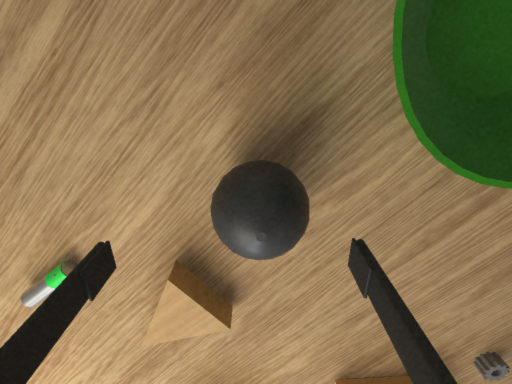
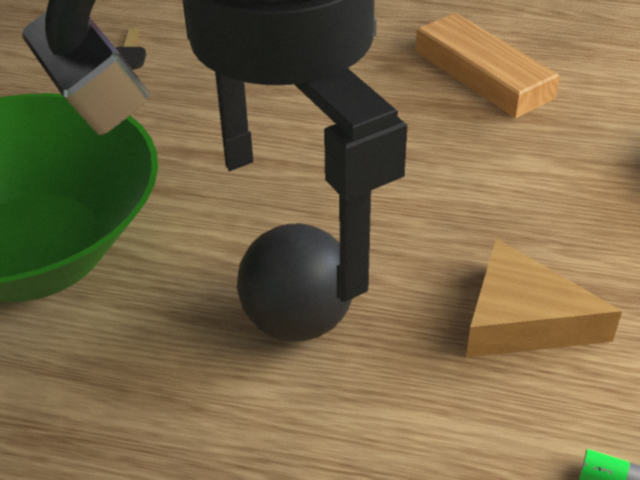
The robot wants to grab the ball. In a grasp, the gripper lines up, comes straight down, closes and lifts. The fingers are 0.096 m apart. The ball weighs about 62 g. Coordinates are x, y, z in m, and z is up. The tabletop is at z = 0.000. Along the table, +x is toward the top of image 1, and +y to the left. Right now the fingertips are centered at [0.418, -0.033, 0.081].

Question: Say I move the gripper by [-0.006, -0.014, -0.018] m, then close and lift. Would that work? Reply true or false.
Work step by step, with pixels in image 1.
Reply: Open fingertips: [164, 241] and [364, 239]
Their height above the table: 0.063 m
Way in: clear.
Between the pads: nothing. They close 0.004 m short of it.
Answer: false

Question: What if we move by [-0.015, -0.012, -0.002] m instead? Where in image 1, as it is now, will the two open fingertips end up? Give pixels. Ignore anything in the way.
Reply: [151, 278] and [370, 275]

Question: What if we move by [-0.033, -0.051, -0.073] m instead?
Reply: [245, 228] and [380, 226]

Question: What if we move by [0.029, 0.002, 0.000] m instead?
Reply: [91, 187] and [356, 184]

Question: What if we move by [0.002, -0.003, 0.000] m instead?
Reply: [120, 249] and [358, 247]

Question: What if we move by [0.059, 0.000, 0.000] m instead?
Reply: [73, 101] and [375, 98]

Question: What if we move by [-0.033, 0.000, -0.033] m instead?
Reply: [154, 265] and [322, 263]

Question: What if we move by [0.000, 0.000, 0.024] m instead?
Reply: [78, 299] and [373, 296]

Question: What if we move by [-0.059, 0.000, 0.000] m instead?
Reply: [139, 352] and [332, 350]
